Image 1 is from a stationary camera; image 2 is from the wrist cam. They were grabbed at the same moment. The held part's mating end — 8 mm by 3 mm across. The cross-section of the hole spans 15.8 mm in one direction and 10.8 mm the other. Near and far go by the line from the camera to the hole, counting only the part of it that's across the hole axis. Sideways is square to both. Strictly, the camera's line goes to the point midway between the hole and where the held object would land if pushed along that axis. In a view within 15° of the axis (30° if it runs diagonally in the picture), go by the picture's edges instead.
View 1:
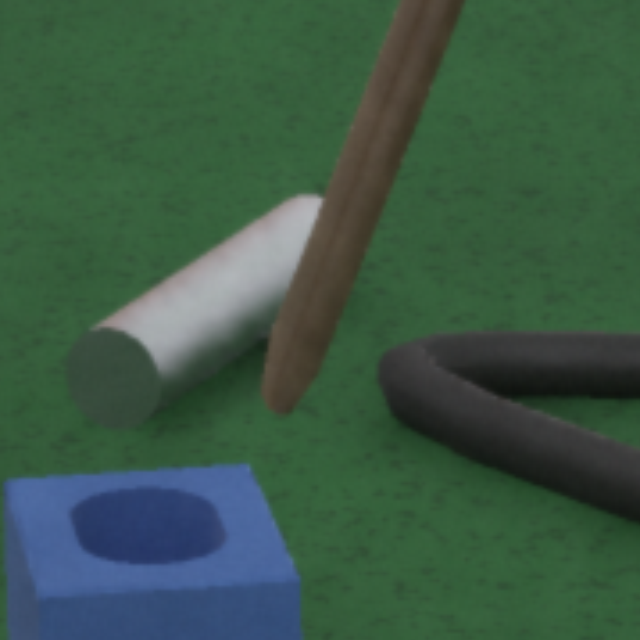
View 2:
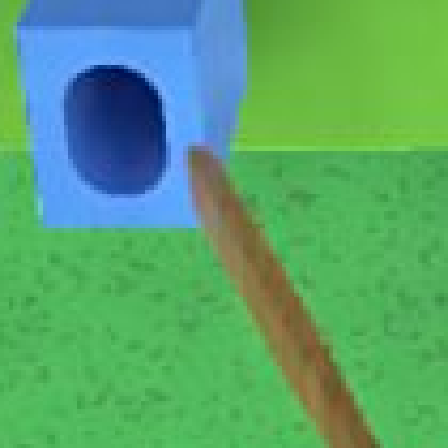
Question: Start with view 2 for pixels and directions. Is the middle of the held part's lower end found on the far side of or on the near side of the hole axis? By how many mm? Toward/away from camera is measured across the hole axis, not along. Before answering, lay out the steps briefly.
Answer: View 2: leading end at (194, 165), hole at (116, 131)
View 1: leading end at (275, 403), hole at (147, 525)
Let g be the gap along the axis, d the offset away from view 2's camera, and s the offset to the right in view 2
s ≈ 8.8 mm
In view 2 it looks 0.6 mm out along the axis: 0.49 g + 0.87 d - 0.04 s = 0.6
In view 1 it looks 8.5 mm out along the axis: 0.94 g - 0.34 d - 0.08 s = 8.5
Solving: g = 8.5 mm, d = -3.7 mm
Final answer: near side, 3.7 mm
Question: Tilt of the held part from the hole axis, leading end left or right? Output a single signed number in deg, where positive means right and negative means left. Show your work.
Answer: Leading end at (194, 165)
30 mm back along its center line: (278, 312)
If it were straight, that would be at (153, 324)
The difference has a component of 115.8 px right
At about 11.13 px/mm, that's 115.8 / 11.13 = 10.4 mm
Its back end leans asin(10.4 / 30) = 20° that way, so its leading end points left
Final answer: -20
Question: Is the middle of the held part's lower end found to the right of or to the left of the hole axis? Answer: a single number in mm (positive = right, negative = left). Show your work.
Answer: Leading end at (194, 165), hole at (116, 131)
Gap along the axis ≈ 8.5 mm
Pushed straight in, it lands at (204, 127)
Its miss has a component of 83.7 px right
Scale that way ≈ 9.53 px/mm
Offset = 83.7 / 9.53 = 8.8 mm
Final answer: 8.8
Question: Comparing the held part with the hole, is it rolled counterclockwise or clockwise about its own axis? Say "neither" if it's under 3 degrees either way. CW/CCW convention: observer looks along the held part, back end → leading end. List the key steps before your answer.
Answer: Across its leading end, its midline runs from (186, 167) to (203, 164)
Matched to the hole, that would run from (186, 167) to (203, 164)
So it's rolled about 0°
Final answer: neither
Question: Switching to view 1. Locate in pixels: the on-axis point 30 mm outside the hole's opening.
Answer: (139, 124)
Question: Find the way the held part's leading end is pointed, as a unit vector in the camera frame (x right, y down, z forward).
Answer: [-0.35, 0.89, 0.29]
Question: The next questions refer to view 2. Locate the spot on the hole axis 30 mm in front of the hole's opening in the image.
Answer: (65, 279)
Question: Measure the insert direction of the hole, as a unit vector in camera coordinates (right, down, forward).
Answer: [-0.02, -0.52, 0.85]
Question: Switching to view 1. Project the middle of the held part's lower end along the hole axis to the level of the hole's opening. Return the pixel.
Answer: (276, 514)
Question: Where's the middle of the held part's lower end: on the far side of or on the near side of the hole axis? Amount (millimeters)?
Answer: far side, 1.8 mm
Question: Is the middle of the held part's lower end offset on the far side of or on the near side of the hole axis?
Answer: far side
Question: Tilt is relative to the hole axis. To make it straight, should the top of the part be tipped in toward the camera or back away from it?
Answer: It should be tipped 3 degrees in toward the camera.
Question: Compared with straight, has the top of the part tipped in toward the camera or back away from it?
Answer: It has tipped 3 degrees back away from the camera.
